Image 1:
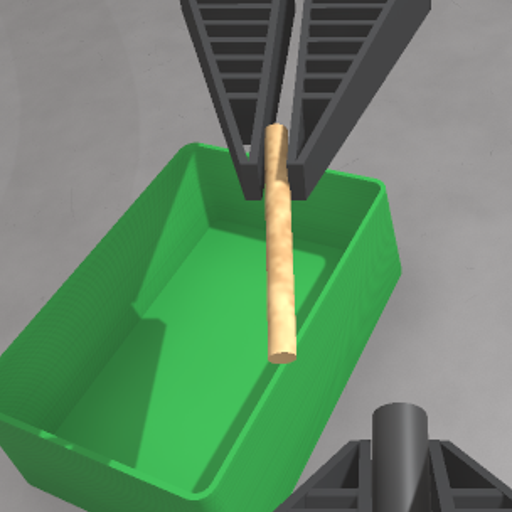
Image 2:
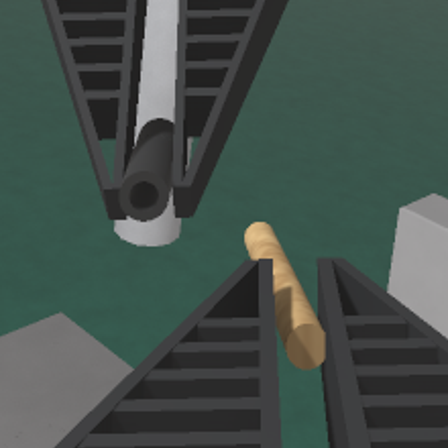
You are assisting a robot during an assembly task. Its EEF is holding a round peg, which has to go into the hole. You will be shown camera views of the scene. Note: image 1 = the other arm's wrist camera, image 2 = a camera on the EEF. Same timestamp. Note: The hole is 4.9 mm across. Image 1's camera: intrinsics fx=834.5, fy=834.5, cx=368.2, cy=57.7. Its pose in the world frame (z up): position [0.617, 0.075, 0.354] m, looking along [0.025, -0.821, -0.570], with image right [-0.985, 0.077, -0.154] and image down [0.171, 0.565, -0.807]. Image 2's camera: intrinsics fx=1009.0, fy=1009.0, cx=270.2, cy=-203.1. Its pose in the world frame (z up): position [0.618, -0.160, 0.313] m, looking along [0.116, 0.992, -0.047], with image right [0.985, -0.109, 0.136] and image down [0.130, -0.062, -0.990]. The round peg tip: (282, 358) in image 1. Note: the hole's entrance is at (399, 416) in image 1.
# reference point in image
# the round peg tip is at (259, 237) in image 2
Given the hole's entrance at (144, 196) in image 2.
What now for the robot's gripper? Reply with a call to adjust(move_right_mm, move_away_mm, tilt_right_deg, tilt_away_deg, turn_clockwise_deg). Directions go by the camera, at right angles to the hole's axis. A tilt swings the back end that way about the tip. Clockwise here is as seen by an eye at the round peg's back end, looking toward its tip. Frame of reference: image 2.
adjust(-19.1, 0.3, -5, 10, 0)
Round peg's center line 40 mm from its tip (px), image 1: (276, 157)
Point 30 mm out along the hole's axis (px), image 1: (397, 256)
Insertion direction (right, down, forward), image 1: [-0.01, 0.62, -0.78]
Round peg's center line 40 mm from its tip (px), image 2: (298, 326)
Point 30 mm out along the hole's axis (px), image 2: (119, 283)
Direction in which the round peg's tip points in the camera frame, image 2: [-0.12, 0.17, 0.98]
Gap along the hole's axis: 11.1 mm
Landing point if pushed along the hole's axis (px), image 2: (259, 208)
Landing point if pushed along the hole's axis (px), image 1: (275, 423)

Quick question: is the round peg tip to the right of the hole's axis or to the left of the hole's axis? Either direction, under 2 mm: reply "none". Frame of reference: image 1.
Left

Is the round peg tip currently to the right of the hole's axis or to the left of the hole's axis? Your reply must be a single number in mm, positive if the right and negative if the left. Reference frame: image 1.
-18.8
